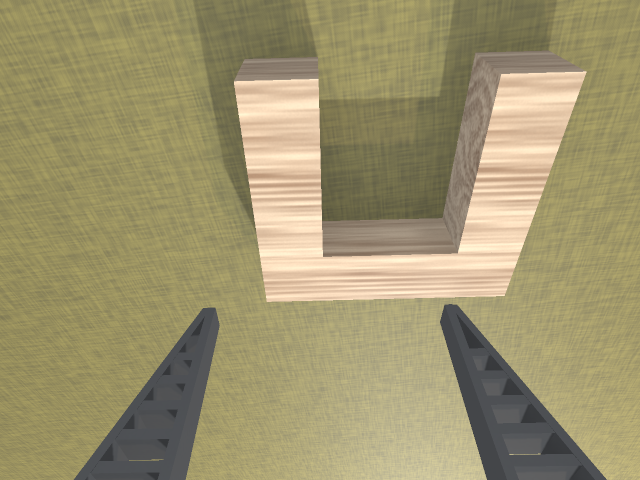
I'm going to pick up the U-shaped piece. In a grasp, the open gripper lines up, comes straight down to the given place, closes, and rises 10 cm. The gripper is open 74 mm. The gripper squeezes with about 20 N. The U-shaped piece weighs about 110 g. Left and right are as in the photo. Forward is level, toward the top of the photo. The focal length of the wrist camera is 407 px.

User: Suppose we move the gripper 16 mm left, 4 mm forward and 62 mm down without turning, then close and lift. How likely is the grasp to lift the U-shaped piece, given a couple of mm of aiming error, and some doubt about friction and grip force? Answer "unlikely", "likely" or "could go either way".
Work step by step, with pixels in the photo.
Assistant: Open fingertips: (207, 202) and (374, 200)
Their height above the table: 8 mm
Way in: clear.
The fingers overlap it by 19 mm from their tips.
Width at the pads: 26 mm
Once gripped, the pads press on it head-on.
Weight: about 110 g
Center of mass: (388, 208), 43 mm horizontally from the middle of where it's gripped
The pads can hold that.
Answer: likely

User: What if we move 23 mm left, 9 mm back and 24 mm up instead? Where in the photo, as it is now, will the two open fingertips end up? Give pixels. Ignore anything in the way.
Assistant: (129, 400) and (379, 396)

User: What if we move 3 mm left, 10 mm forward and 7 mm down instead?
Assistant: (207, 280) and (432, 277)

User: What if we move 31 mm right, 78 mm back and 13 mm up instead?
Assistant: (313, 463) and (487, 460)

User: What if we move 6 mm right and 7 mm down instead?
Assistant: (238, 301) and (454, 298)

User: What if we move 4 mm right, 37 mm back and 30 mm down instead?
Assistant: (252, 320) and (419, 318)

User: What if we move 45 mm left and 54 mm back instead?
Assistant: (128, 405) and (309, 402)
